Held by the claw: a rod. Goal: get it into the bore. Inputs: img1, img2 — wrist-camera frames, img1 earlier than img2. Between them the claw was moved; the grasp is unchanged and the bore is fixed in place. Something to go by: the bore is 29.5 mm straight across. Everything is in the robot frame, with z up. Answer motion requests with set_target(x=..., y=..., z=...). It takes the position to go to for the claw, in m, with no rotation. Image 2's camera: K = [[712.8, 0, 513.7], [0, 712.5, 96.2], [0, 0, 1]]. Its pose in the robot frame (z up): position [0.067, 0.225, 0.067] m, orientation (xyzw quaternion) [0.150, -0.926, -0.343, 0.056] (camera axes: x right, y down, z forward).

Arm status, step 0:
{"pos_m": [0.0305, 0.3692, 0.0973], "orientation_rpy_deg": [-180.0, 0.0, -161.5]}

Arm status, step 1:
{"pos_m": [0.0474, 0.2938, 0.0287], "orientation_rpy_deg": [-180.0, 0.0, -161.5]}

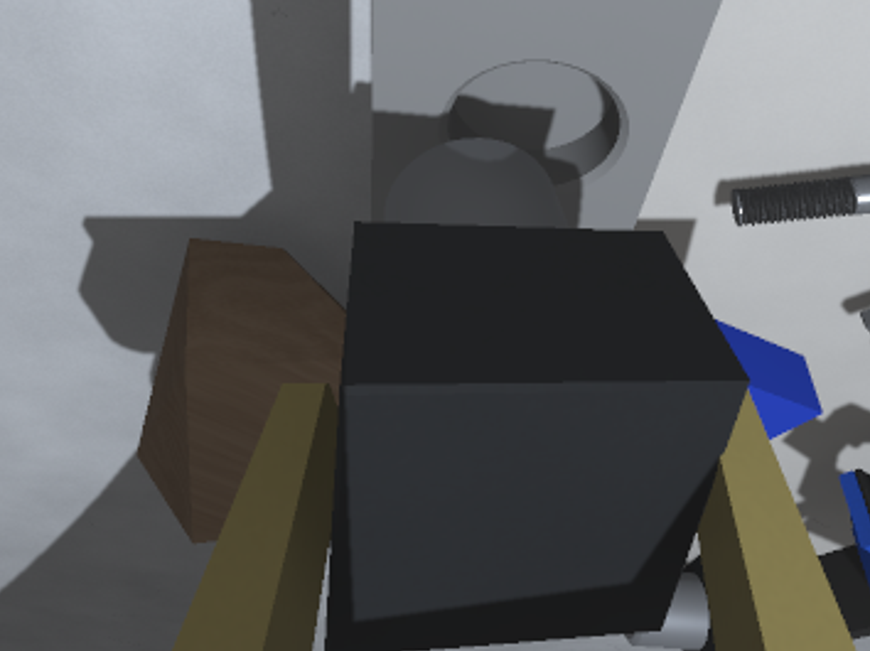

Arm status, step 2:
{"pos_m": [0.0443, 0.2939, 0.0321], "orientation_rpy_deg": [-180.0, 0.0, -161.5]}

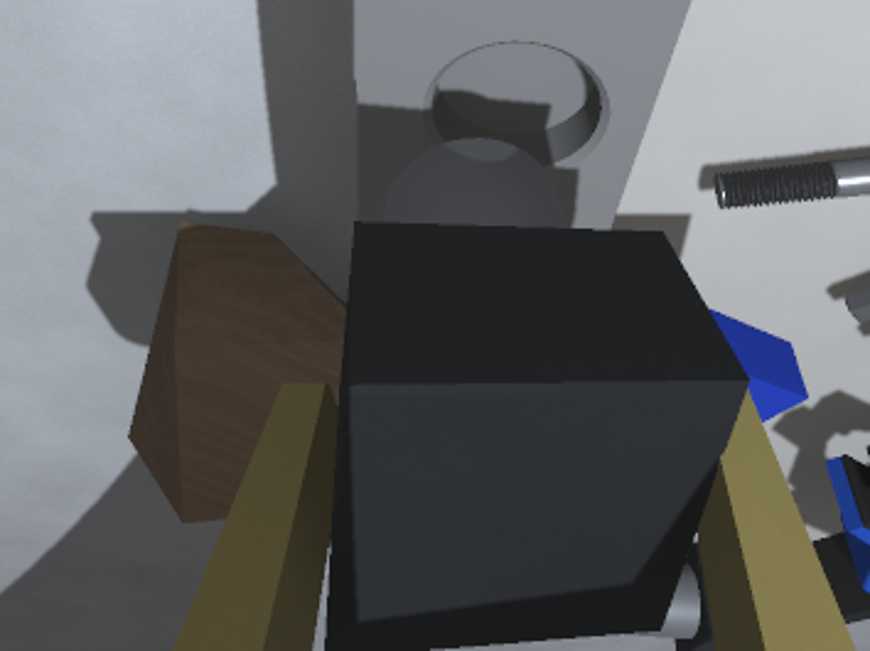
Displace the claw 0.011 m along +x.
set_target(x=0.0553, y=0.2939, z=0.0321)
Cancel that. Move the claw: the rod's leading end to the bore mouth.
set_target(x=0.0384, y=0.2888, z=0.0142)
